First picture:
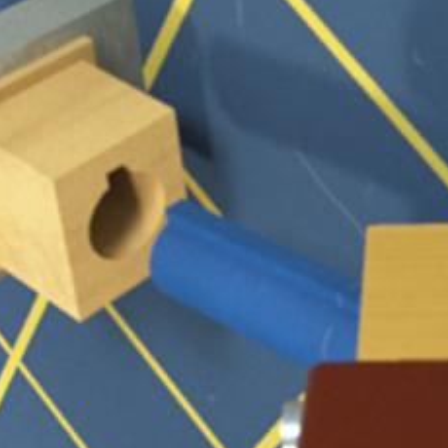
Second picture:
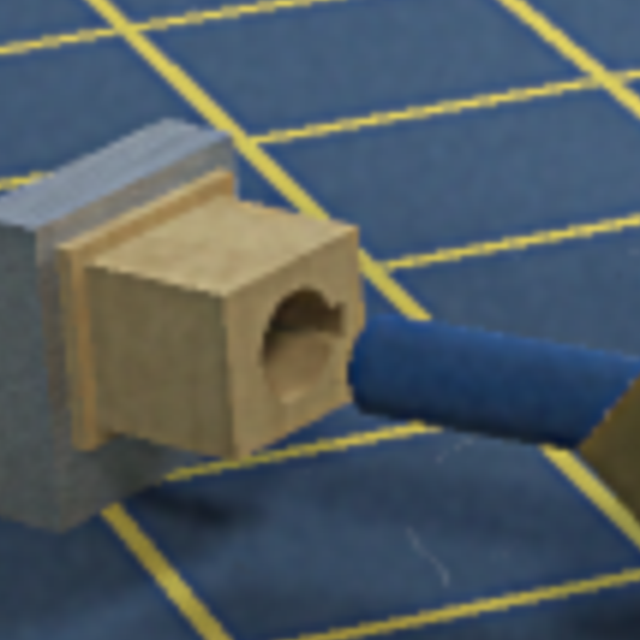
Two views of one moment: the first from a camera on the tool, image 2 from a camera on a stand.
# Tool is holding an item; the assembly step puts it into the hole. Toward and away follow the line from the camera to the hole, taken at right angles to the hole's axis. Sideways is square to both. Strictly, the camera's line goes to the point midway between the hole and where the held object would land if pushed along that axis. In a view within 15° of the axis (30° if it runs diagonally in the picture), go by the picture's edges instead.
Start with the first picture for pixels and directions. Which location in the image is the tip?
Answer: (180, 249)

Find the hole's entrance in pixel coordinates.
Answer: (127, 215)

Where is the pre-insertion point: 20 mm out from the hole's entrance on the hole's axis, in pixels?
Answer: (239, 285)

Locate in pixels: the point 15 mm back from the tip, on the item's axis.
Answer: (266, 293)

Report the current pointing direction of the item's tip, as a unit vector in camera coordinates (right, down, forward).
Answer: [-0.75, -0.22, 0.63]

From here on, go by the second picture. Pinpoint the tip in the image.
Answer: (372, 363)

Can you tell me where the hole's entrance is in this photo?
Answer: (297, 343)

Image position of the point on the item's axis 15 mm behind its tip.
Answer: (500, 386)

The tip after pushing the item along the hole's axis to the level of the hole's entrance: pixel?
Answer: (296, 345)

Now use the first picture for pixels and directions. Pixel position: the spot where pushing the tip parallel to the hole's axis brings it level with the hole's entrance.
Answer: (128, 217)

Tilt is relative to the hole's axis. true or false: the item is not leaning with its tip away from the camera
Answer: false

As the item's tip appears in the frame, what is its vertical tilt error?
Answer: Tip tilted down

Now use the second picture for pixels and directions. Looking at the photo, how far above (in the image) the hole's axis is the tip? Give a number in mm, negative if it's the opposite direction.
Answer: -0.2
